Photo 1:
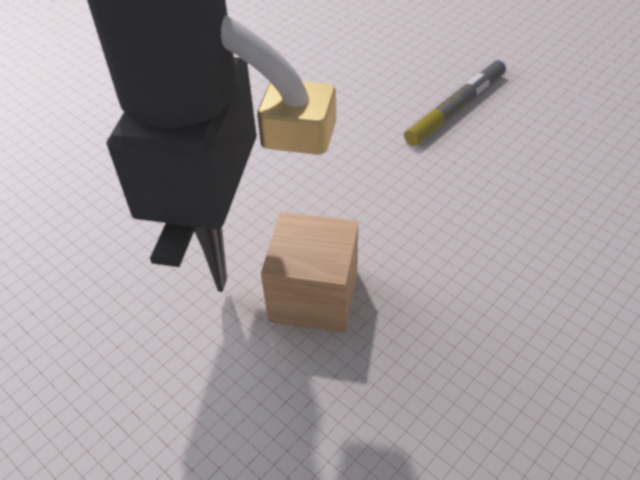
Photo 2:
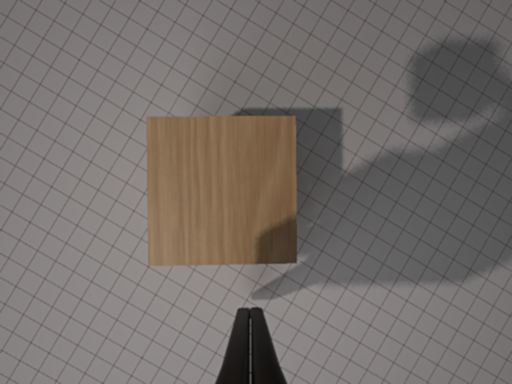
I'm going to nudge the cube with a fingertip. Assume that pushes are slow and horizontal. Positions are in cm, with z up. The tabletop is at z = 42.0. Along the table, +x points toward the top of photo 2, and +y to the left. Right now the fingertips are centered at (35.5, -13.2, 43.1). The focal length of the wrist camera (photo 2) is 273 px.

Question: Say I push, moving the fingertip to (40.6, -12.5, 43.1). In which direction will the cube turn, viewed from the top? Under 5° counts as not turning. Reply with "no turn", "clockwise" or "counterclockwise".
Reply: no turn
